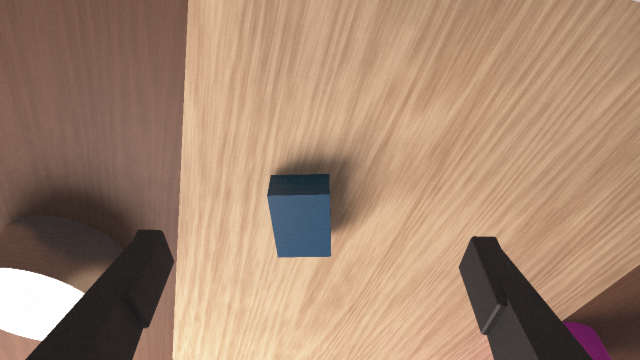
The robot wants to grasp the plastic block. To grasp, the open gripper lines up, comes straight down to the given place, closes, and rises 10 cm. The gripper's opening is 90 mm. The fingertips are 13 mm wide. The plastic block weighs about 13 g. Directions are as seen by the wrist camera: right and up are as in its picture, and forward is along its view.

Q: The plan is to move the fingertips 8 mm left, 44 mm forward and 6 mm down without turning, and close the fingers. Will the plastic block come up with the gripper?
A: No.

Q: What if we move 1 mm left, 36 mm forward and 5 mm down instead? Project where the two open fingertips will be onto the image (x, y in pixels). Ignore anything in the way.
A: (204, 241) and (426, 245)

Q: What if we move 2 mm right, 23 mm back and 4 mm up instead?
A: (139, 248) and (510, 255)
